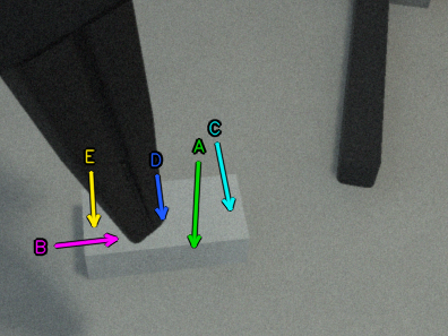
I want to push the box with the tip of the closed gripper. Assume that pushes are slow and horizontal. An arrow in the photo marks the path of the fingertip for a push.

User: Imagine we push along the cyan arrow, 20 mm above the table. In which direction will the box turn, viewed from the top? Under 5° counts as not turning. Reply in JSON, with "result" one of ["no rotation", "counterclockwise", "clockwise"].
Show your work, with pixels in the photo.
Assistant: The push goes from [217, 143] to [230, 208].
In the photo, it goes mostly down.
The center of mass is at [164, 225]. Projected to the push's height, it's at [163, 219].
The push's line passes right of the center of mass.
Pushing down, right of the center of mass, turns it clockwise.
Answer: {"result": "clockwise"}
